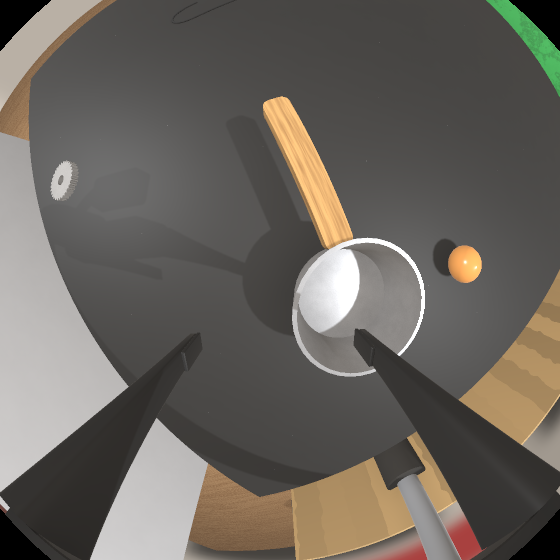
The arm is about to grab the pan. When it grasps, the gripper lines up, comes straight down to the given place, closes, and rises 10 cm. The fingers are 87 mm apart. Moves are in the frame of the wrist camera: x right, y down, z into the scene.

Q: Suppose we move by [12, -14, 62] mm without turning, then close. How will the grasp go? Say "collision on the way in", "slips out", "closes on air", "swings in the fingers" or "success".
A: success

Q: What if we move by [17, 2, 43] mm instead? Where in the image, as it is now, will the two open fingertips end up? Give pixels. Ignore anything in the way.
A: [242, 329] and [356, 324]

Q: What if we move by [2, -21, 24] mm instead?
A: [214, 300] and [345, 296]

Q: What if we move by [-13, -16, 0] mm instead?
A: [180, 312] and [333, 310]

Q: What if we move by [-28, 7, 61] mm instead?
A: [195, 329] and [297, 328]
